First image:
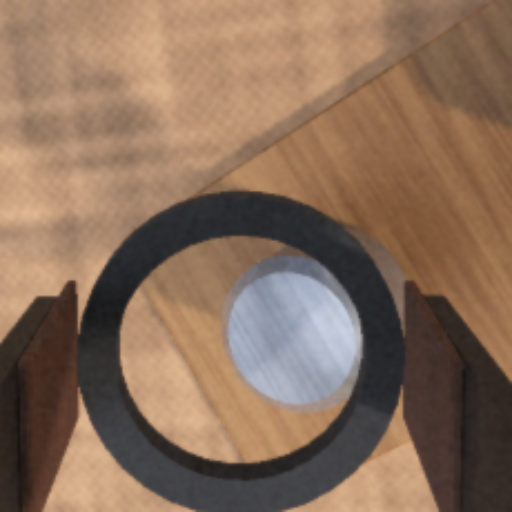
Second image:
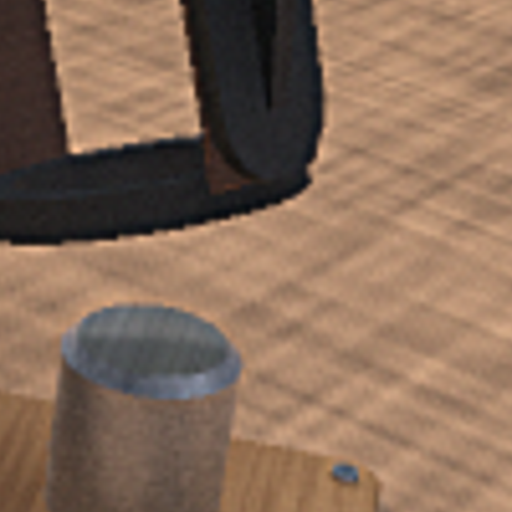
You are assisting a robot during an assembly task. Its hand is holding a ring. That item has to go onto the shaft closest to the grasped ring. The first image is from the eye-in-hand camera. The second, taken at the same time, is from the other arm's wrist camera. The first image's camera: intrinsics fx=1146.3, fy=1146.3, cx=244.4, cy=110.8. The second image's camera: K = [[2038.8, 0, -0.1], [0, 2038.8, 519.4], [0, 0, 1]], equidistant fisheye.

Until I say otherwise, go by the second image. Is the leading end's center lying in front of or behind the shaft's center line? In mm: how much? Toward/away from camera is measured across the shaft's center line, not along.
3 mm in front
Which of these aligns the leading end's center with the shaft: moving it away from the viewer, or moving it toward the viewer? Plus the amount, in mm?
3 mm away
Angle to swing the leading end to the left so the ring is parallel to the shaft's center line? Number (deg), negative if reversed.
16
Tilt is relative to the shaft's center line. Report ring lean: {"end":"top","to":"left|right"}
{"end":"top","to":"left"}
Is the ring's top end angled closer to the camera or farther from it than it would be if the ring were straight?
It's angled farther from the camera.
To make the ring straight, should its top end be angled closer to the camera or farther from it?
It should be angled closer to the camera.
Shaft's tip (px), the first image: [290, 338]
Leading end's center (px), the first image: [240, 346]
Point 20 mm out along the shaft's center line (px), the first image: [239, 381]
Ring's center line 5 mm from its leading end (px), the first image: [240, 358]
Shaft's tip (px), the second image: [153, 339]
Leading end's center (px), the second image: [146, 206]
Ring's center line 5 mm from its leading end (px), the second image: [139, 166]
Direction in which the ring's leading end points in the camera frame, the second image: [0.17, 0.94, 0.30]
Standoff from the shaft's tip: 20 mm
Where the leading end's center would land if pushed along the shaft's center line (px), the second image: [128, 348]
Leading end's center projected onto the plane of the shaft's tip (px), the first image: [291, 307]
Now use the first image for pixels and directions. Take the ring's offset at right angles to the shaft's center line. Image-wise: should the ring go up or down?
Down
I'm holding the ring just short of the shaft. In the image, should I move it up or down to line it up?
down
